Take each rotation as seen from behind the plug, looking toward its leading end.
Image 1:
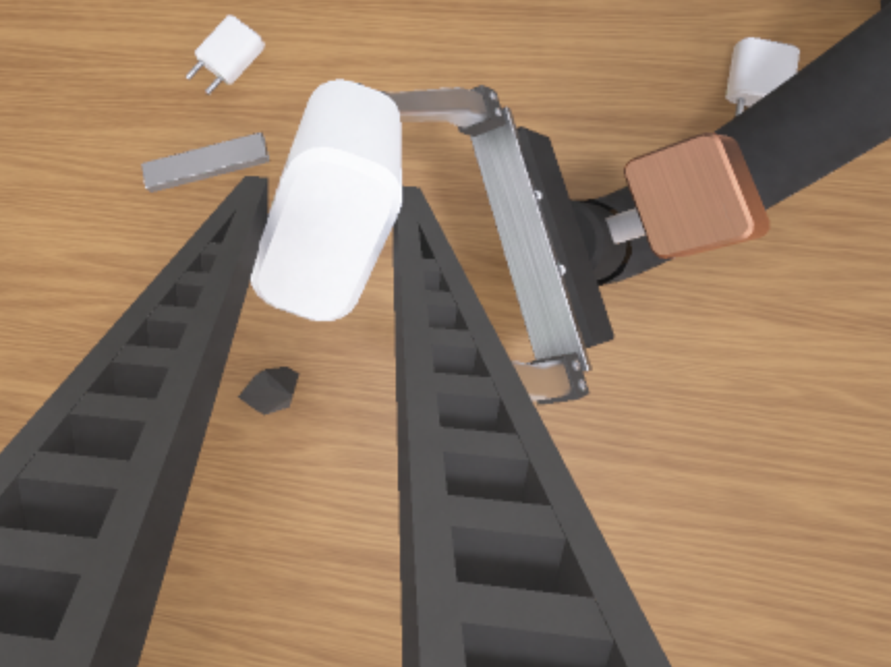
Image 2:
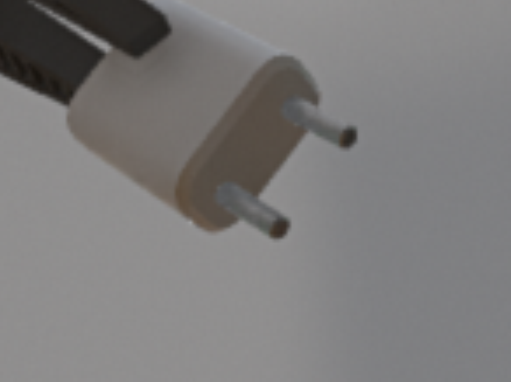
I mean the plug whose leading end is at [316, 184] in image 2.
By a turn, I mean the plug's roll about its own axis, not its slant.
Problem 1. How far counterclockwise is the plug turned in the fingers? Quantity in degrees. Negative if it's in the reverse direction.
-17
